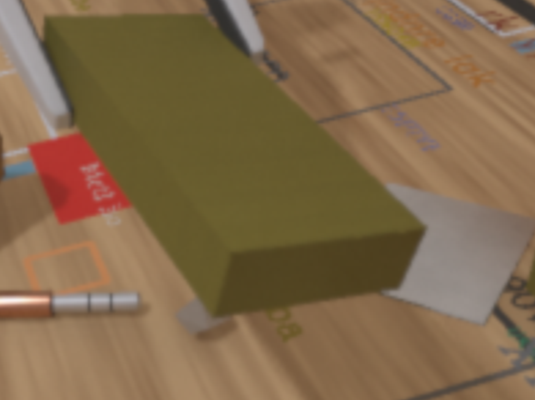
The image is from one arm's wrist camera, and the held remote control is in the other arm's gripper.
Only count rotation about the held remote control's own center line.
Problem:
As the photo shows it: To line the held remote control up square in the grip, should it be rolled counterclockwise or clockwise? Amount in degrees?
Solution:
counterclockwise, 16°
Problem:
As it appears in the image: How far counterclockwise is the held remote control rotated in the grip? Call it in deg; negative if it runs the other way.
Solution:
-16
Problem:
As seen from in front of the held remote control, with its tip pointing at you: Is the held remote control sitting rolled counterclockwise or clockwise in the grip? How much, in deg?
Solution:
clockwise, 16°
